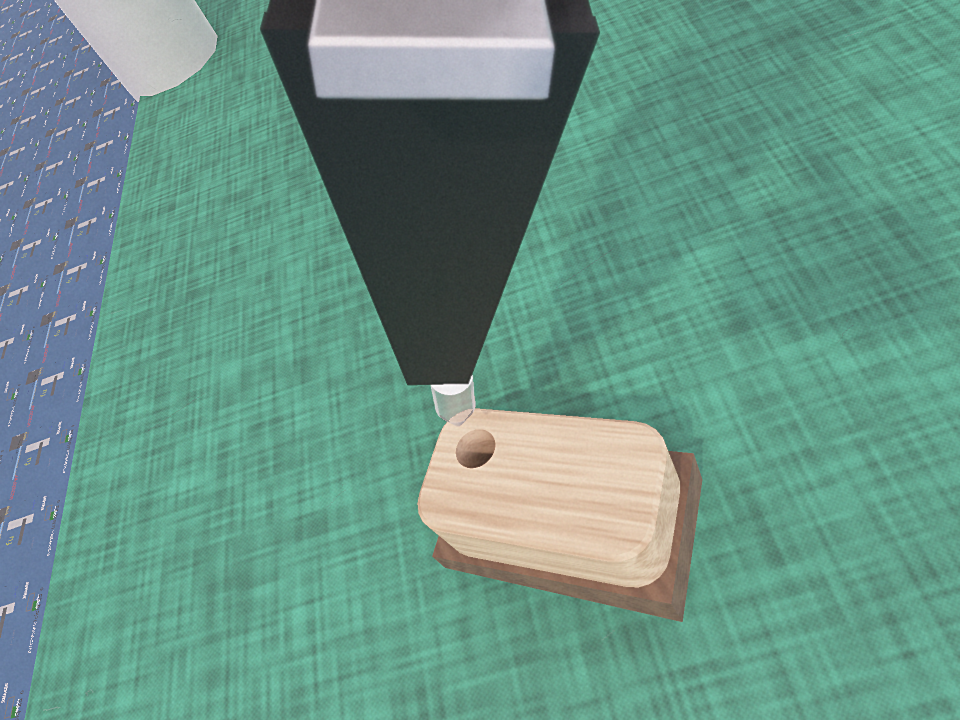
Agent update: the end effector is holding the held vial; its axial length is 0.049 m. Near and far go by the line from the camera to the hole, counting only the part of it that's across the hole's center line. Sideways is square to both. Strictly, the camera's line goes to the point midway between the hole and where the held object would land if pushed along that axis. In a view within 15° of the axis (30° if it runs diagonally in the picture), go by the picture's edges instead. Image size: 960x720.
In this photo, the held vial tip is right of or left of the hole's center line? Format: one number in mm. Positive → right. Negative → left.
1.1
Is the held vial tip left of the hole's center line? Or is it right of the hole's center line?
Right
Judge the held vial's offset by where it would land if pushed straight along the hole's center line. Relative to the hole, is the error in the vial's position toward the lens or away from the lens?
Toward the lens
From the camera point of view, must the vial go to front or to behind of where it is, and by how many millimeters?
To behind, 1.0 mm
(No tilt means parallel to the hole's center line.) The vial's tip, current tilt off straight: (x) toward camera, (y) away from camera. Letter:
y
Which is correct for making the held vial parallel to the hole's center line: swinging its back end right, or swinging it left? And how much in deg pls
Left, 15°
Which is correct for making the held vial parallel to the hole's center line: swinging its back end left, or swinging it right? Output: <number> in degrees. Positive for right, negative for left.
-15
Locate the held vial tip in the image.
(457, 422)
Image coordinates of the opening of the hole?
(475, 448)
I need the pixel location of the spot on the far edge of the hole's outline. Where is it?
(464, 435)
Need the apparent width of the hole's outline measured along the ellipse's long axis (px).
43 px
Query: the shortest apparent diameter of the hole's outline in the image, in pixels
35 px
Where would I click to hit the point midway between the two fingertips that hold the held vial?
(437, 344)
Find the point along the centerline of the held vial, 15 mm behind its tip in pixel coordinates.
(453, 395)
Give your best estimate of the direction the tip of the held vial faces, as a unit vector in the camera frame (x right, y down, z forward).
[0.05, 0.57, 0.82]
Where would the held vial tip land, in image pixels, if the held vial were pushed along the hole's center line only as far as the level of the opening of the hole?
(479, 448)
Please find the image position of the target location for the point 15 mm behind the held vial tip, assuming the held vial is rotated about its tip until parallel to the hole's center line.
(435, 396)
